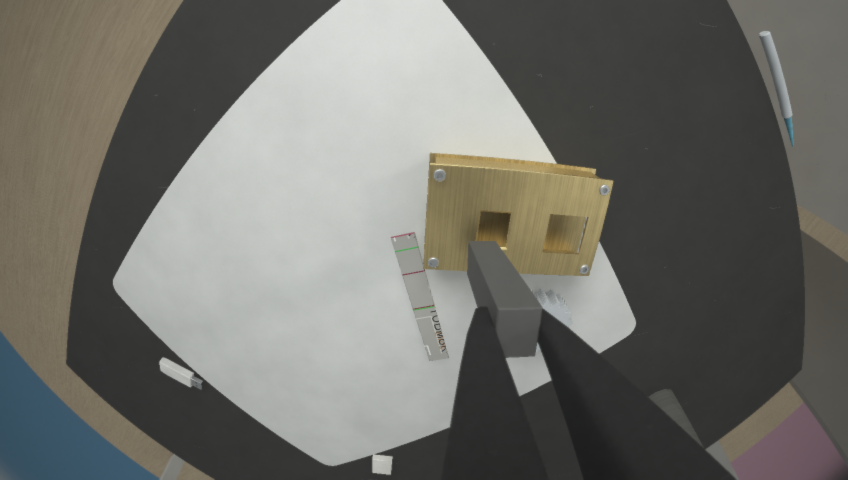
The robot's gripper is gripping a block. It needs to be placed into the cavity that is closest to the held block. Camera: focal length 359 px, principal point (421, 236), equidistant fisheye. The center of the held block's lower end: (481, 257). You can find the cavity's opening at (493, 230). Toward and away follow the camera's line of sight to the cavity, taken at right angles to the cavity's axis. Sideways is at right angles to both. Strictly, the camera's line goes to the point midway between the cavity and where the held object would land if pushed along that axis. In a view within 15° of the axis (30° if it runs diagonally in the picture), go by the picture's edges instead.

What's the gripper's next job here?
Swing the block's rear end 5° left and 11° to the far side, pivoting on its tip. Turn it 3° clockwise, as seen from its rear end. Shift the block 11 mm right and 7 mm to the near side. Then slide it straight in.
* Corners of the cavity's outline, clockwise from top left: (481, 212), (511, 214), (505, 247), (476, 246)
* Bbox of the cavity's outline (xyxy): [476, 212, 511, 247]
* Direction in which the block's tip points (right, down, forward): [0.02, -0.24, 0.97]
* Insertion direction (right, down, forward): [0.03, -0.43, 0.90]
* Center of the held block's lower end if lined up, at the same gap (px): (497, 240)
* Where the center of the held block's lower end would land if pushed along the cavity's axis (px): (478, 247)
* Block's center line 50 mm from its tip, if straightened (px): (495, 316)
